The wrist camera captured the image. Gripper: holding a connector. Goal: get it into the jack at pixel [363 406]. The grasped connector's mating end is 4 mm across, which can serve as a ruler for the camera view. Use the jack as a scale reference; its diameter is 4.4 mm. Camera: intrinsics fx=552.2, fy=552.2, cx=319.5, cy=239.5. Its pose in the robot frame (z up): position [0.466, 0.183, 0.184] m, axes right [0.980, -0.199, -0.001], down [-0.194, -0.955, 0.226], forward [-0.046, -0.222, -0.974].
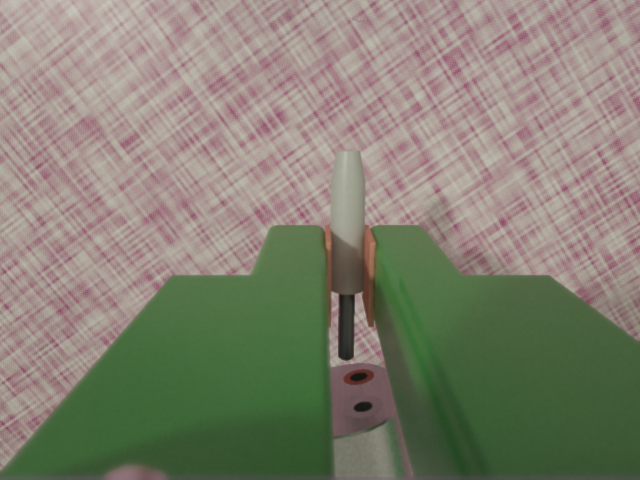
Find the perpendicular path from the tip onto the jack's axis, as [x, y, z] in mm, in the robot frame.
[2.1, 0.0, 13.3]
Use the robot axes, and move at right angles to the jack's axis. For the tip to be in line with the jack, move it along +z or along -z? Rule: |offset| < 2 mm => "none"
+z
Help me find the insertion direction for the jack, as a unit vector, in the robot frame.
[0.00, -1.00, 0.00]
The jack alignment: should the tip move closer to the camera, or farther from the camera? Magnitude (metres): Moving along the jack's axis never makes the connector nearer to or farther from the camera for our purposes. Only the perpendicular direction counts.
0.0134 m closer
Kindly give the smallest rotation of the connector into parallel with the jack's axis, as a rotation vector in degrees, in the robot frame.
[-1, 0, 11]
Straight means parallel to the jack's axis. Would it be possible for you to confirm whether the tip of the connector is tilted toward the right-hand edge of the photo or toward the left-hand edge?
It is tilted toward the left-hand edge.
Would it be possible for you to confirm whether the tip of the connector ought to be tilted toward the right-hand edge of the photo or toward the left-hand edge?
It ought to be tilted toward the right-hand edge.
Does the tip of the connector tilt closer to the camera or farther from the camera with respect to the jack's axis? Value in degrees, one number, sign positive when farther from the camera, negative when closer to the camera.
1.1
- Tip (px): (345, 358)
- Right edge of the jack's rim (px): (372, 404)
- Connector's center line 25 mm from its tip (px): (347, 261)
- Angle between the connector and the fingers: 90.0°
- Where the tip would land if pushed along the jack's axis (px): (350, 380)
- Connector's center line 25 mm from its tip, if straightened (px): (326, 262)
